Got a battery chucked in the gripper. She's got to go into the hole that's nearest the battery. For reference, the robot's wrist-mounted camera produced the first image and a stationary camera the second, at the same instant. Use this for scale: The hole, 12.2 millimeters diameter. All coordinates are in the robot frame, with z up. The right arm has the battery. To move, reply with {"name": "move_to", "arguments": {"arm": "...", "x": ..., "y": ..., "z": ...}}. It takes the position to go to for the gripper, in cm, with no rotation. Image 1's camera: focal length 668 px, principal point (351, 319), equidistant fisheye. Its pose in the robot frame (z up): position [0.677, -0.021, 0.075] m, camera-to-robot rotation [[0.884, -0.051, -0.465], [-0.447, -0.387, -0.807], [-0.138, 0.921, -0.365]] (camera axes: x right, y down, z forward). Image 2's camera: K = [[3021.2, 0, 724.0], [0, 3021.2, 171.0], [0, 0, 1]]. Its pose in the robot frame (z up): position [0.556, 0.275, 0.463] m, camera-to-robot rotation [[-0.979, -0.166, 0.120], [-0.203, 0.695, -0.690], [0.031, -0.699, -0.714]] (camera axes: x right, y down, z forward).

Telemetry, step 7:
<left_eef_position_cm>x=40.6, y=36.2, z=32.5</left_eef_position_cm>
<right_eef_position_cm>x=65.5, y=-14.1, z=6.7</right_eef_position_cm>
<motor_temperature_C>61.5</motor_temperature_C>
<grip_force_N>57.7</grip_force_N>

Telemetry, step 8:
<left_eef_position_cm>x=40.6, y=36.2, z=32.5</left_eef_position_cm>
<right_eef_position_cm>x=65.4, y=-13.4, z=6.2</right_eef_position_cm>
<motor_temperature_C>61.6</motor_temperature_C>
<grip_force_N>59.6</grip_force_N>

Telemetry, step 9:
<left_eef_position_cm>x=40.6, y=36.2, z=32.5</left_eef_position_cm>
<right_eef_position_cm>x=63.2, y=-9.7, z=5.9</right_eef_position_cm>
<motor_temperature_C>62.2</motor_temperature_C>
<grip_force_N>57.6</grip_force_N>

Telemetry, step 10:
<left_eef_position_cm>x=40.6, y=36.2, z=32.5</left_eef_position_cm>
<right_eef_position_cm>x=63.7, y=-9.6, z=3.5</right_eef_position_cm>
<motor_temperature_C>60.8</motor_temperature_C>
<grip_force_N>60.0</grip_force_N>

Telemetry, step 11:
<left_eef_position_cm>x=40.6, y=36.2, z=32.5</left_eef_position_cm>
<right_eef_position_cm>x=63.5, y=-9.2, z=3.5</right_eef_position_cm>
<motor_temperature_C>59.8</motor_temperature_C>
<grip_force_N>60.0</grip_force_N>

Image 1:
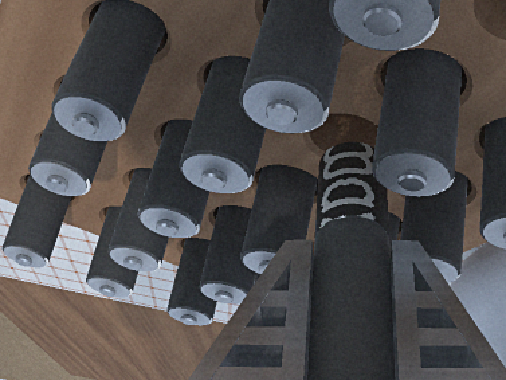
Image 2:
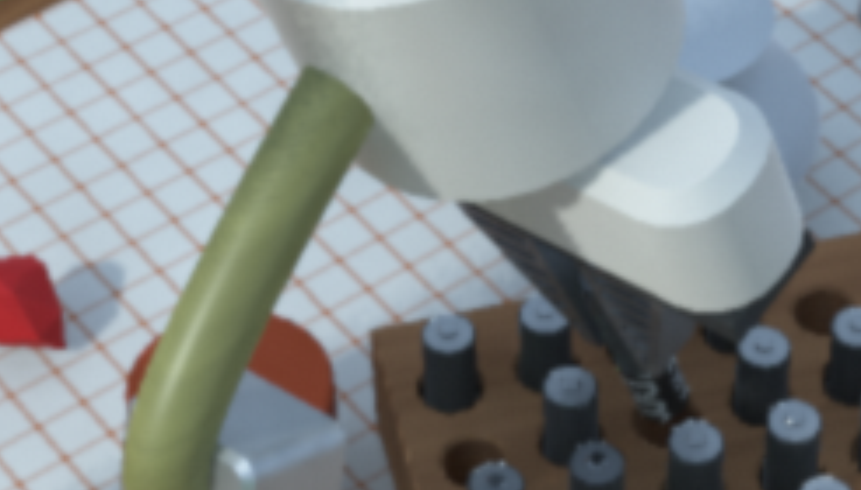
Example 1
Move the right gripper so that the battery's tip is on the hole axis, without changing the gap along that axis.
{"name": "move_to", "arguments": {"arm": "right", "x": 63.4, "y": -9.0, "z": 3.5}}
